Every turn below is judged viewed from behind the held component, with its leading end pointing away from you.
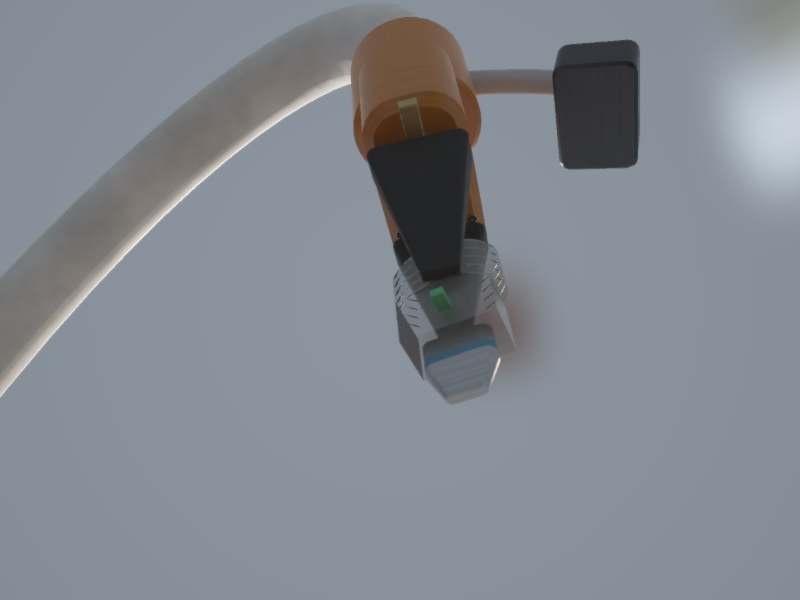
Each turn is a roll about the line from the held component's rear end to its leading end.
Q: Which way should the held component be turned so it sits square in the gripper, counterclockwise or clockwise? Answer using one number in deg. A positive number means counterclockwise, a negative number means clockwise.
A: 11
